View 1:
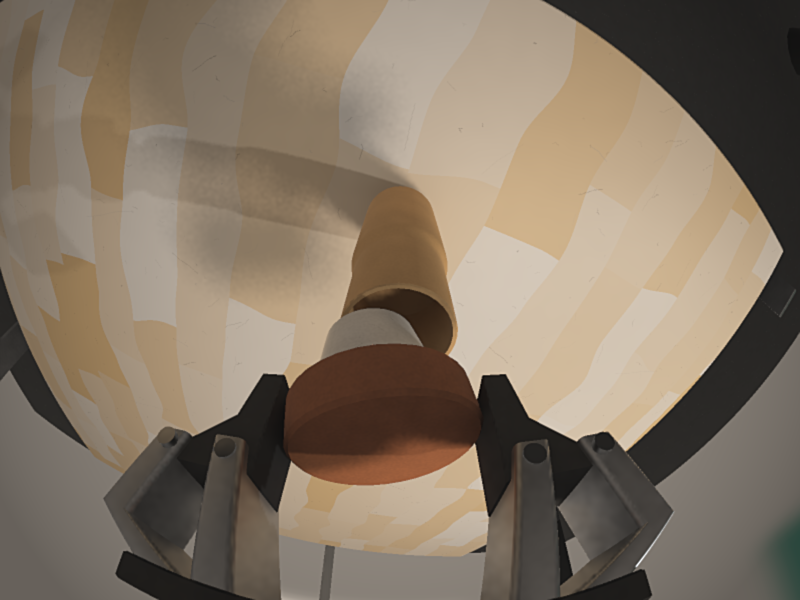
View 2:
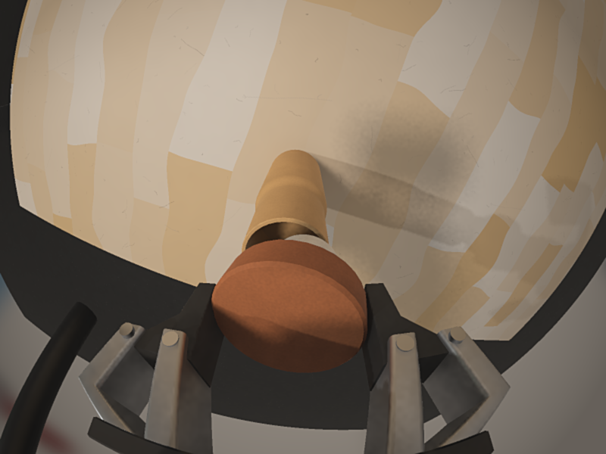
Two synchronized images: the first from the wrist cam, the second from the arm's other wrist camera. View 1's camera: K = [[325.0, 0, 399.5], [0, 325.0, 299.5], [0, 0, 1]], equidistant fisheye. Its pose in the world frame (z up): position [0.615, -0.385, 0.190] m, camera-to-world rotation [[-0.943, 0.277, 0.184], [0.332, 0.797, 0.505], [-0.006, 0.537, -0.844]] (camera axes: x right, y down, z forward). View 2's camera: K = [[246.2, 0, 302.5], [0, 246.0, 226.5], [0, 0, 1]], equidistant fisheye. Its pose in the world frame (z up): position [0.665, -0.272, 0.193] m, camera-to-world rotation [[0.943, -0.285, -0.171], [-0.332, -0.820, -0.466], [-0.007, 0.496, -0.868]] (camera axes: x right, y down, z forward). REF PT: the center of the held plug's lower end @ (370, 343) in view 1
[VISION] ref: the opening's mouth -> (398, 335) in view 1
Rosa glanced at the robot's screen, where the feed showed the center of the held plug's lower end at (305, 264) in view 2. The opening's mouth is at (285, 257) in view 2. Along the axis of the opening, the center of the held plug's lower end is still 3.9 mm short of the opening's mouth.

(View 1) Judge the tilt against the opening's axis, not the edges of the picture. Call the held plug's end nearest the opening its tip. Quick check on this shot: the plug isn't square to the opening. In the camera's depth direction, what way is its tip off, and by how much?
Toward the camera, 4°
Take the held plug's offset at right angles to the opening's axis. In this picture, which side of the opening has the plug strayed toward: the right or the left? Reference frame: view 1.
It has strayed toward the left.
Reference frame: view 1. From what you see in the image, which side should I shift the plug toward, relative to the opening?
The right
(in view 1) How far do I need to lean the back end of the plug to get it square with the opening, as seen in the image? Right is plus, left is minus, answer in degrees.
-10°
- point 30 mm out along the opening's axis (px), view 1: (396, 414)
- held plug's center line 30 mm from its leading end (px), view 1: (383, 431)
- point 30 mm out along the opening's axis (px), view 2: (279, 314)
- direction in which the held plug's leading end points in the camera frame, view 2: [0.18, -0.41, 0.90]
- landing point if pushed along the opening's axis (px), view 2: (305, 258)
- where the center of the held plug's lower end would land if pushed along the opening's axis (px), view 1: (371, 334)
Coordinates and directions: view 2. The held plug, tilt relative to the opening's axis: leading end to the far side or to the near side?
far side
